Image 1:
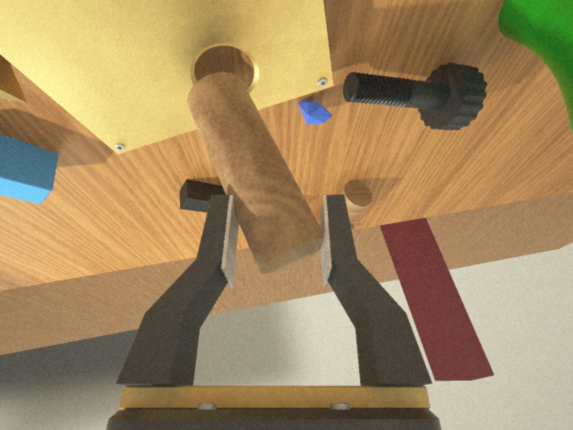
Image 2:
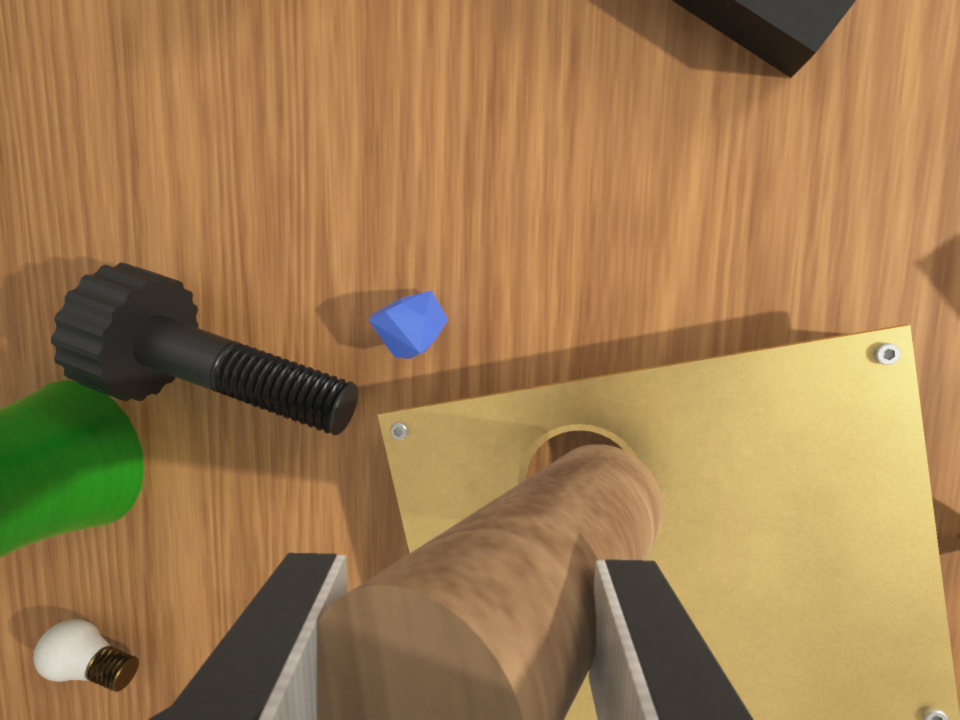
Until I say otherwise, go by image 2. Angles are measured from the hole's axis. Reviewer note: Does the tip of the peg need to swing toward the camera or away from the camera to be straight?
The tip needs to swing 5.1° toward the camera.

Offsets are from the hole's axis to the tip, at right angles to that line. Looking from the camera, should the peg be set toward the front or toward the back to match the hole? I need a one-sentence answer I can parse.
It should be set toward the back.

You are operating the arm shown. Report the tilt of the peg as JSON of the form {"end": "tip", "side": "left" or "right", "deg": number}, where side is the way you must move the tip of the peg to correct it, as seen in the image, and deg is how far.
{"end": "tip", "side": "left", "deg": 14.2}

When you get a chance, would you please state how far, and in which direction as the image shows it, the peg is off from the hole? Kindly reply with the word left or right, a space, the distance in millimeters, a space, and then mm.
right 5.3 mm
